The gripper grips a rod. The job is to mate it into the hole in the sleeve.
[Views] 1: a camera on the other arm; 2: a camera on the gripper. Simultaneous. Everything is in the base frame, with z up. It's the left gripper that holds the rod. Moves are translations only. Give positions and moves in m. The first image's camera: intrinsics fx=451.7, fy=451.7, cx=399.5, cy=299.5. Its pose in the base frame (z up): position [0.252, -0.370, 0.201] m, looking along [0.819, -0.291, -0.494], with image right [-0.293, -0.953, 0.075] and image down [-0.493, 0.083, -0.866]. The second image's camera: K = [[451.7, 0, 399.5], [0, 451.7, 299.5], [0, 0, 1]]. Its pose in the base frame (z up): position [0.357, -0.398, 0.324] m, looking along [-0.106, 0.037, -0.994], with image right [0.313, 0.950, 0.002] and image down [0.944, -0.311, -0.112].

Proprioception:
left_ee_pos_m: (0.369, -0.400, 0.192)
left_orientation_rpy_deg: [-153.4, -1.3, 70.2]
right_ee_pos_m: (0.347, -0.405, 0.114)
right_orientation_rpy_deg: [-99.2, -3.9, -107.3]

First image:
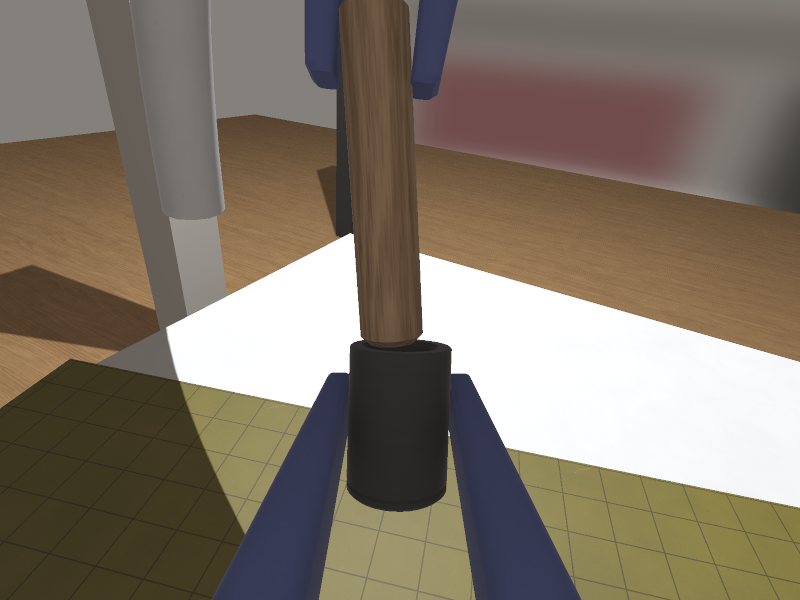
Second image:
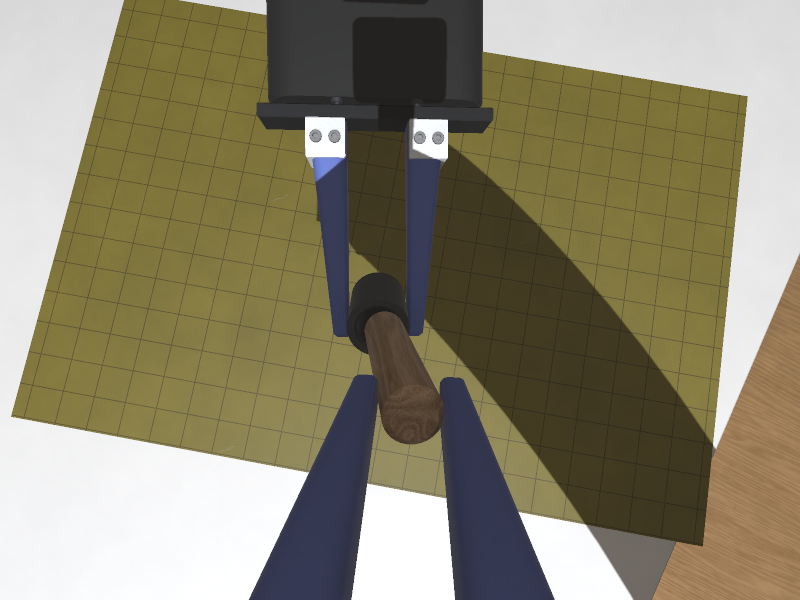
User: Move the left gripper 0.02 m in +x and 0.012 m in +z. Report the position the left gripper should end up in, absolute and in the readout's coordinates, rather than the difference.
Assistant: (0.389, -0.400, 0.204)
